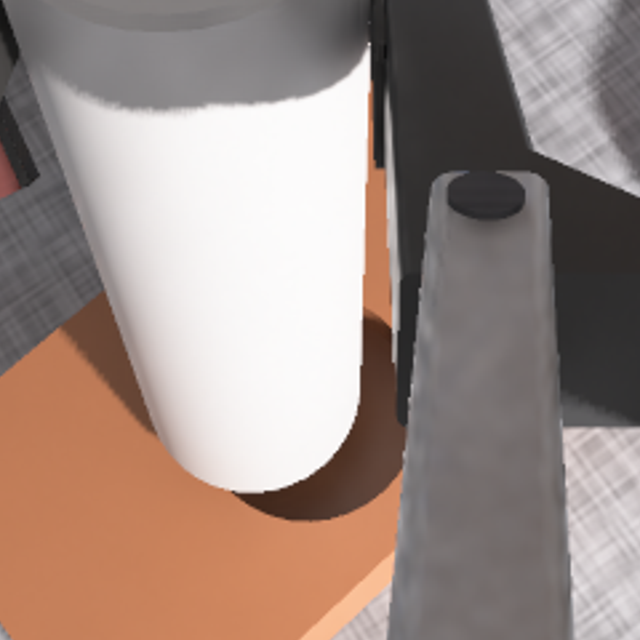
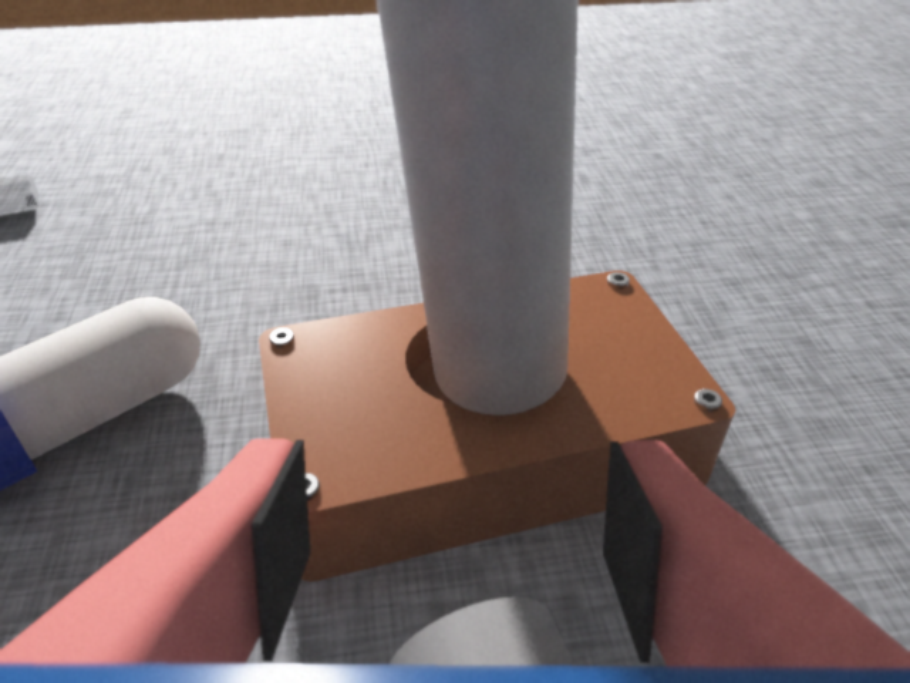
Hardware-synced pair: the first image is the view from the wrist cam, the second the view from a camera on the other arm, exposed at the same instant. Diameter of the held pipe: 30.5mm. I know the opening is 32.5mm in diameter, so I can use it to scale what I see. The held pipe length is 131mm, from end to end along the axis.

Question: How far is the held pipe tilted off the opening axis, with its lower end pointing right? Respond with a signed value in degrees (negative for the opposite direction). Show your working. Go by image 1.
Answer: Lower end at (253, 384)
50 mm back along its center line: (233, 253)
If it were straight, that would be at (202, 284)
The difference has a component of 29.8 px right
At about 8.54 px/mm, that's 29.8 / 8.54 = 3.5 mm
Its top leans asin(3.5 / 50) = 4° that way, so its lower end points left
So: -4
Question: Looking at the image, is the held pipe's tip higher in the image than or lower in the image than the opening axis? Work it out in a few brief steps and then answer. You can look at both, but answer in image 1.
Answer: Lower end at (253, 384), opening at (308, 404)
Gap along the axis ≈ 2.8 mm
Pushed straight in, it lands at (256, 388)
Its miss has a component of 16.3 px toward the top of the picture
Scale that way ≈ 6.98 px/mm
Offset = 16.3 / 6.98 = 2.3 mm
So: higher
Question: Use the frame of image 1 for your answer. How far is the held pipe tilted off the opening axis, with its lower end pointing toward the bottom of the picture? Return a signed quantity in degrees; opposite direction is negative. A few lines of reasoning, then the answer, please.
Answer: Lower end at (253, 384)
50 mm back along its center line: (233, 253)
If it were straight, that would be at (202, 284)
The difference has a component of 31.0 px toward the top of the picture
At about 8.37 px/mm, that's 31.0 / 8.37 = 3.7 mm
Its top leans asin(3.7 / 50) = 4° that way, so its lower end points toward the bottom of the picture
So: 4
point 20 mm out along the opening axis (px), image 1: (295, 371)
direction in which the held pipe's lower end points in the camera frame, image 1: [0.00, 0.52, 0.86]
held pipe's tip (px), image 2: (500, 363)
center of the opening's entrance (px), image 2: (473, 356)
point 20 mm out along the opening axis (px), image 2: (476, 289)
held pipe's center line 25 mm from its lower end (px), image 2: (495, 277)
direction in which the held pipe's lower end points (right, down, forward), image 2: [0.09, 0.72, 0.69]
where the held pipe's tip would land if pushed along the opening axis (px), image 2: (499, 372)
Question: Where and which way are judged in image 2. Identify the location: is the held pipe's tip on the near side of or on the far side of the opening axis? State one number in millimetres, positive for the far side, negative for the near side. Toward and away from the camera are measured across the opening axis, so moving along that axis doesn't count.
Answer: -5.0
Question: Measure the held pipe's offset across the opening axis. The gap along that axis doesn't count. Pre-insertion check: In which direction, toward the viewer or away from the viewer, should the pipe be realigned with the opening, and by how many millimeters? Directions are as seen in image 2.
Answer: Away from the viewer, 5.0 mm
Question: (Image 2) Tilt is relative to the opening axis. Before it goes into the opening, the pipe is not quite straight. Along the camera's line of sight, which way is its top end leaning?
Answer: Toward the camera
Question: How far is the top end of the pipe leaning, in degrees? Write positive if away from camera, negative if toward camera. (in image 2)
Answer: -2°
